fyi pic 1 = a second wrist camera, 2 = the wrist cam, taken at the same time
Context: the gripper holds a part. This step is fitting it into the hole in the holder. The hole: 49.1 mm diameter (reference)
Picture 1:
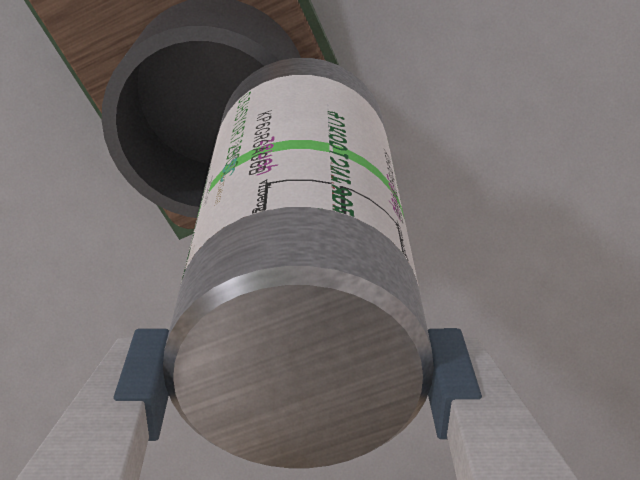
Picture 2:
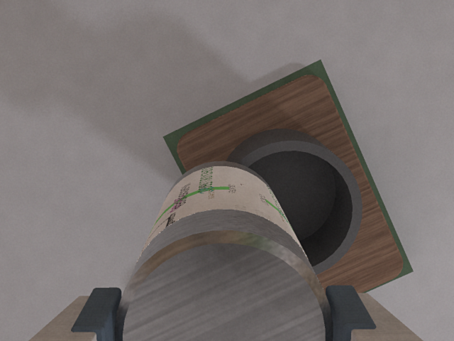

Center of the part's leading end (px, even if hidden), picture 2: [220, 217]
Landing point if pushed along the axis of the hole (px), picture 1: [302, 128]
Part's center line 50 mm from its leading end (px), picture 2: [222, 261]

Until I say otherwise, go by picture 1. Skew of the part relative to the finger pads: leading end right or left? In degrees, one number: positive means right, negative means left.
1
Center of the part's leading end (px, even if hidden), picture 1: [302, 134]
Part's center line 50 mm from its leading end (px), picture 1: [301, 231]
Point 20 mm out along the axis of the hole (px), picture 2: [297, 229]

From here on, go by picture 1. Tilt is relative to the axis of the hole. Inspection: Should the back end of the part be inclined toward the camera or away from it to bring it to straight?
The back end should be inclined 3° toward the camera.

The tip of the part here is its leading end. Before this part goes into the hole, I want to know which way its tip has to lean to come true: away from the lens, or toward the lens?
Away from the lens
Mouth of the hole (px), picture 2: [289, 212]
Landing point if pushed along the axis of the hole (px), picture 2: [220, 214]
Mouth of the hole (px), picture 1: [205, 129]
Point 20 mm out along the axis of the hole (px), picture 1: [196, 158]

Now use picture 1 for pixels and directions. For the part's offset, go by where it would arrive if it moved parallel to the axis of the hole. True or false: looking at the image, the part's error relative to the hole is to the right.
True

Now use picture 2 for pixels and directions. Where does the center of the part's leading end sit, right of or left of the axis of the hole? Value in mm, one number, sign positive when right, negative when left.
-26.5
